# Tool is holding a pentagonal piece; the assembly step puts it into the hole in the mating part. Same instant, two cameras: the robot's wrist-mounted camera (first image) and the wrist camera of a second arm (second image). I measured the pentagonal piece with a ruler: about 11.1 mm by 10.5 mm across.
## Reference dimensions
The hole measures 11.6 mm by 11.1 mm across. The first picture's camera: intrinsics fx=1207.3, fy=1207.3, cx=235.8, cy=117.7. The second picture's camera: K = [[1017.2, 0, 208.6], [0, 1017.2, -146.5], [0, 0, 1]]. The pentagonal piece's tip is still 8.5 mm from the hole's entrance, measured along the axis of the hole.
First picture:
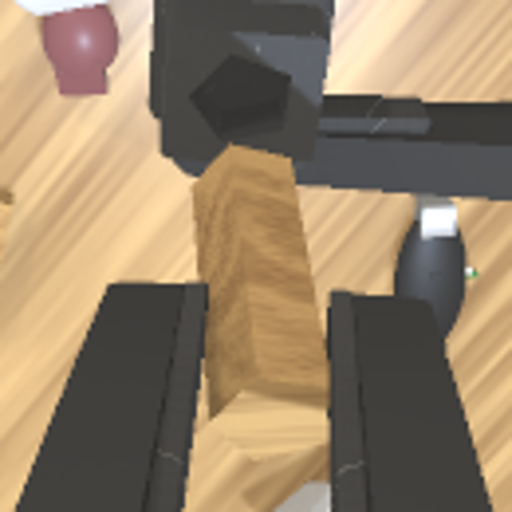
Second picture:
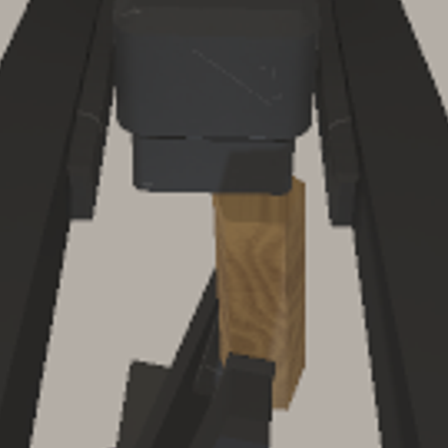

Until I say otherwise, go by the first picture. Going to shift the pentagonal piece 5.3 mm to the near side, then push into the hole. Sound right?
Not yet. Tilt the pentagonal piece's rear end 2 degrees left and 4 degrees to the near side, pivoting on its tip. Twist it 4 degrees clockwise, as seen from its rear end. Then make that move, and guide it straight in.
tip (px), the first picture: [245, 184]
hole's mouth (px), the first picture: [243, 100]
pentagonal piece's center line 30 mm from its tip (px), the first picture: [274, 403]
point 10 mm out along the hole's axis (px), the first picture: [247, 151]
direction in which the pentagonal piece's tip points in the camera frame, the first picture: [-0.08, -0.60, 0.80]
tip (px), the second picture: [257, 191]
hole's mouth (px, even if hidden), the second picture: [213, 133]
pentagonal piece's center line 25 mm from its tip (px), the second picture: [261, 339]
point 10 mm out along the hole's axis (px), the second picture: [212, 196]
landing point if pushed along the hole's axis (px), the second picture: [260, 137]
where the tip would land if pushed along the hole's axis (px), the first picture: [242, 139]
